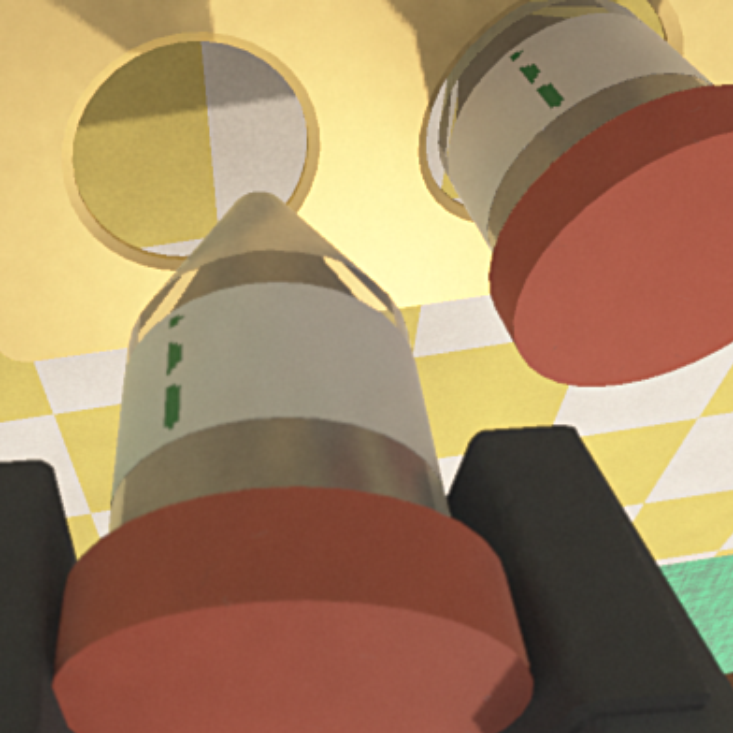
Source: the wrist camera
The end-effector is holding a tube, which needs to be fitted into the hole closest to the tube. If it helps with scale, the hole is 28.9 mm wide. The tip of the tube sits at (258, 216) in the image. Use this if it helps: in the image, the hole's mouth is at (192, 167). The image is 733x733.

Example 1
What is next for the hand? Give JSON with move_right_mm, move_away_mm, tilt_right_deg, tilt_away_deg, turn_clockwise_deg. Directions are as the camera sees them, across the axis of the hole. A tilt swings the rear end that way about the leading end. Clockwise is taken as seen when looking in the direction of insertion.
{"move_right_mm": -5.9, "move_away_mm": -0.5, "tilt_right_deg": 8, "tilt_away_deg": 2, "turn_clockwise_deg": 0}
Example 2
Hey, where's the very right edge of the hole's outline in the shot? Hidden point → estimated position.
(308, 132)
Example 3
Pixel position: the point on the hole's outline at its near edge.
(160, 50)
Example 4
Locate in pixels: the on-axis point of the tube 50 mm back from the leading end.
(281, 636)
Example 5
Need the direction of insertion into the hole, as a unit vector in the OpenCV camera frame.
[-0.12, -0.77, 0.62]
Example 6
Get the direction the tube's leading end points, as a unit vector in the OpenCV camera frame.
[0.02, -0.78, 0.63]
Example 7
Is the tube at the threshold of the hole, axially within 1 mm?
No
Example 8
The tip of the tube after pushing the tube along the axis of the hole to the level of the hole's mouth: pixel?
(240, 156)
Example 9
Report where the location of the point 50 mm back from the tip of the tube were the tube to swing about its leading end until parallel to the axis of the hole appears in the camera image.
(378, 632)
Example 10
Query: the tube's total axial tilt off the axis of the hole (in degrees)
7.9°
